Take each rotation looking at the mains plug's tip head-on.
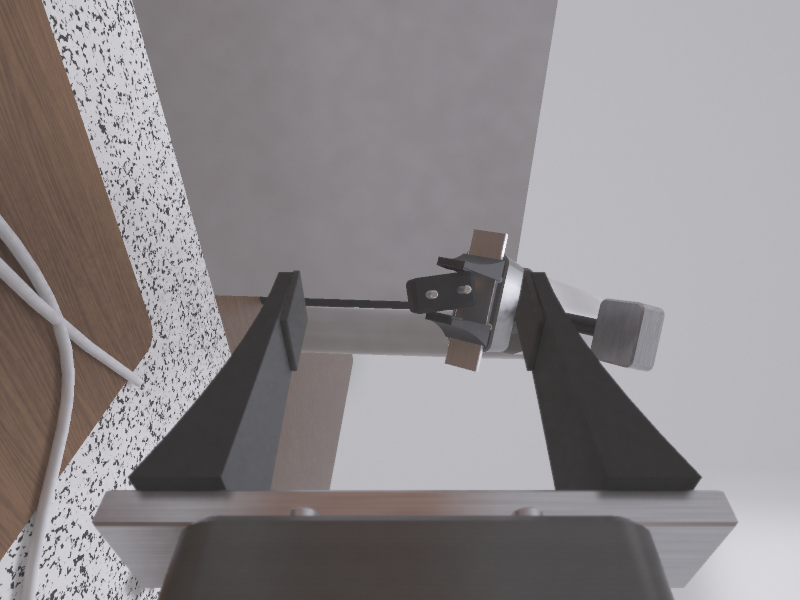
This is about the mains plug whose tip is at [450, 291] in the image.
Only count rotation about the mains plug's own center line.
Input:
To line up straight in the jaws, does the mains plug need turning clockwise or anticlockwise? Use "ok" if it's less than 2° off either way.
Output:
clockwise

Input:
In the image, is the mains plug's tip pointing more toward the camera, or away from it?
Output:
toward
